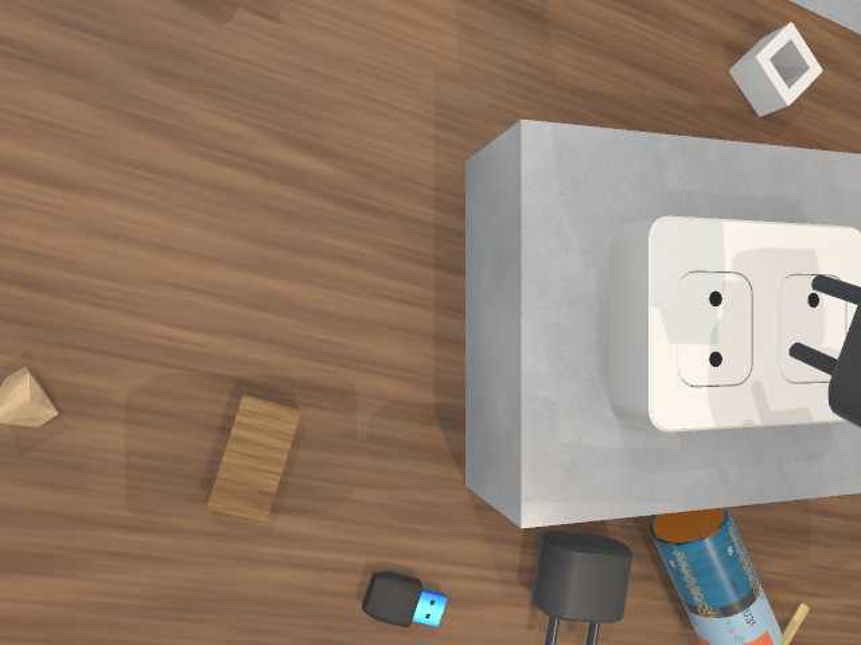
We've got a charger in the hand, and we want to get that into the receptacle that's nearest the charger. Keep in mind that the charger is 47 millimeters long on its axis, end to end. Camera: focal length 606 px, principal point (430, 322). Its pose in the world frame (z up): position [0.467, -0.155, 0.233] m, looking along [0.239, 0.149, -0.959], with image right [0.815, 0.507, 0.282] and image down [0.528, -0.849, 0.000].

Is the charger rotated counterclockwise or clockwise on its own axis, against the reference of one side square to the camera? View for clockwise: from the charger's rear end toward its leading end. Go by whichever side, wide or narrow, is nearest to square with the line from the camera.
counterclockwise
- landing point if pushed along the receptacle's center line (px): (718, 317)

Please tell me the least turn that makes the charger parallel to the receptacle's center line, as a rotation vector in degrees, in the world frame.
[-15, -14, 0]
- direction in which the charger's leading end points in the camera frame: [-0.33, -0.35, 0.88]

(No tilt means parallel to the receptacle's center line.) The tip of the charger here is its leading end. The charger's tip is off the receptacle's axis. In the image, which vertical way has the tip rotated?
Up

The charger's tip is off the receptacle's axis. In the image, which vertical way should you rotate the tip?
Down

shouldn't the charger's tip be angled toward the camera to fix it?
no

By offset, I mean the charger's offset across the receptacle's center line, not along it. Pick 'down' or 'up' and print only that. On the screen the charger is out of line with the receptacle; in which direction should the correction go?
down

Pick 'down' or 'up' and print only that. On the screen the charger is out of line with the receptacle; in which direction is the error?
up

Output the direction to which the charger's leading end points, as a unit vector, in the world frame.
[-0.24, 0.26, -0.93]

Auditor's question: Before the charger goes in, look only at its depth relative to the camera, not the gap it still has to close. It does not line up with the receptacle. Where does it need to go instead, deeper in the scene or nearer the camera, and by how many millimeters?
Nearer the camera, 1.1 mm

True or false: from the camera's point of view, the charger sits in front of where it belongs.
False
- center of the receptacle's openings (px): (715, 329)
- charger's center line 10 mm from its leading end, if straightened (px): (839, 315)
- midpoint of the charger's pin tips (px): (805, 316)
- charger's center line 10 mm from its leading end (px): (839, 329)
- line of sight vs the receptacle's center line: 42°

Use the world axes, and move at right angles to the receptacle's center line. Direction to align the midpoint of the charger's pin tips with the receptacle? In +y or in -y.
-y

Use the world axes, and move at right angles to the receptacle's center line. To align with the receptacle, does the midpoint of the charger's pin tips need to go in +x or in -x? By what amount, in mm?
1.0 mm +x
